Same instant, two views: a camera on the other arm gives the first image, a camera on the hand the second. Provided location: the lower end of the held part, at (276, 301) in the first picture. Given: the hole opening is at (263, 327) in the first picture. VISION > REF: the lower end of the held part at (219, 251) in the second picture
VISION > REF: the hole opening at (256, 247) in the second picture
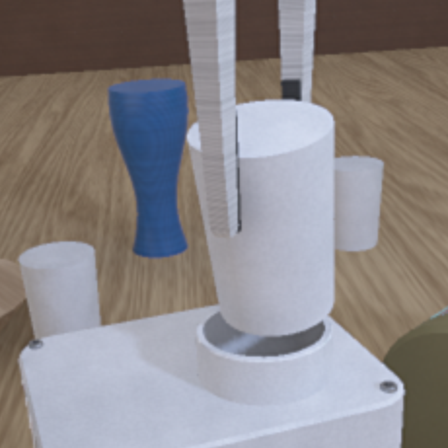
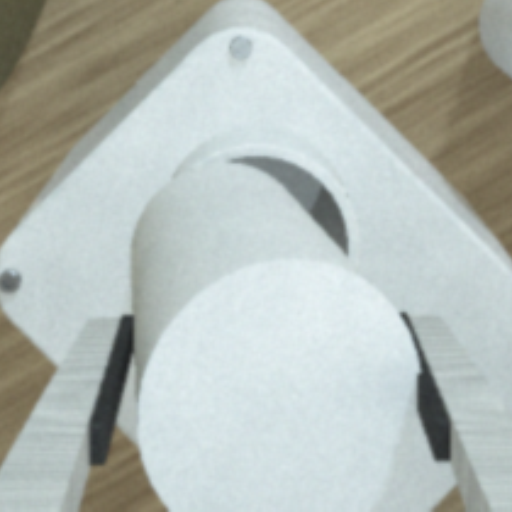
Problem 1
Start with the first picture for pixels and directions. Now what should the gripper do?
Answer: Tilt the held part's rear end 4° right and 9° away from the camera, pivoting on its leading end. Shift the held part 3.3 mm left and 4.9 mm toward the camera. Then slide it straight in.
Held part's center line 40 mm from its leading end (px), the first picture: (261, 151)
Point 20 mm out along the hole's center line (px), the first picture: (261, 251)
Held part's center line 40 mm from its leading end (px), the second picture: (272, 379)
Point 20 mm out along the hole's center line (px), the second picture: (258, 300)
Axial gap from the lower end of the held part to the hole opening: 4.5 mm
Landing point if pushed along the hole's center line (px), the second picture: (220, 241)
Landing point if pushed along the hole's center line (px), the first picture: (276, 318)
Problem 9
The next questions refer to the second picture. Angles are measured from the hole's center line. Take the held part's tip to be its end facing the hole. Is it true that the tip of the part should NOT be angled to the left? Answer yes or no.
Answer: yes
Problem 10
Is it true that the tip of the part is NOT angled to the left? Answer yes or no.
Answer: no
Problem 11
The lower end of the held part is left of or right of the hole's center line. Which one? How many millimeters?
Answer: Left, 5.9 mm
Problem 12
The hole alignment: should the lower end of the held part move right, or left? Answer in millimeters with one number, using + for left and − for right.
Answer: -5.9
